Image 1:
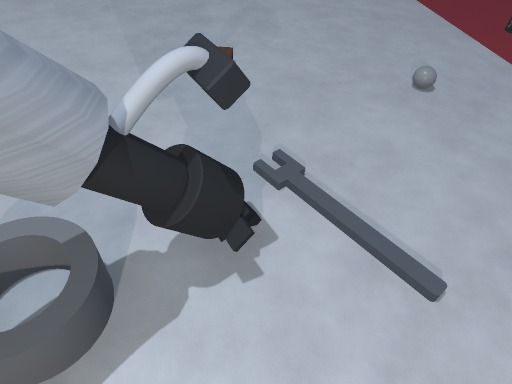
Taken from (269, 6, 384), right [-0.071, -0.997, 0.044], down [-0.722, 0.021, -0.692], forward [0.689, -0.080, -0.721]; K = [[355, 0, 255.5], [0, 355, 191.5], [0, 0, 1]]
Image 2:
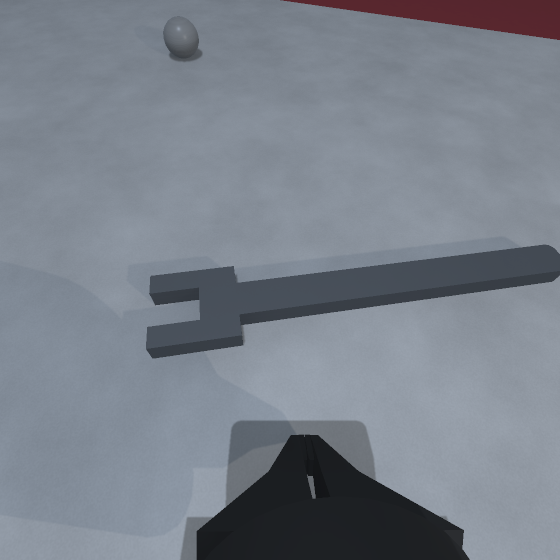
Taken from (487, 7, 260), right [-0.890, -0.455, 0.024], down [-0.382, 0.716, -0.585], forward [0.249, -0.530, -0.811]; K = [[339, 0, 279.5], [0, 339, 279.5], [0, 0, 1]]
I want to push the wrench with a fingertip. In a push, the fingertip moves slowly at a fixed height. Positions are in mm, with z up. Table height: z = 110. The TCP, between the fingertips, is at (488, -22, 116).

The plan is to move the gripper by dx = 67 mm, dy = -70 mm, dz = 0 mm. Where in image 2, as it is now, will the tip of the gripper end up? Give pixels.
(245, 257)

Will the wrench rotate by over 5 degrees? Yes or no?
Yes

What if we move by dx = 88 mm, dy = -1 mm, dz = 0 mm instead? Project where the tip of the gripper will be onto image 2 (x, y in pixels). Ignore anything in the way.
(130, 344)
